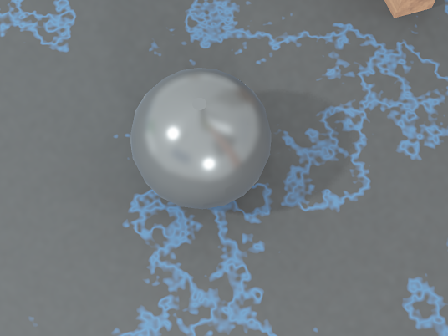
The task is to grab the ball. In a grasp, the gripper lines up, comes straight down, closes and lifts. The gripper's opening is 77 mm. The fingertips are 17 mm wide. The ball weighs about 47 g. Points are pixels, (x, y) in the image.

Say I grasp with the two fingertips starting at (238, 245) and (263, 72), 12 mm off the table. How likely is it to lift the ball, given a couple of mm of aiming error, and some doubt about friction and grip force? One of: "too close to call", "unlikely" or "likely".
too close to call
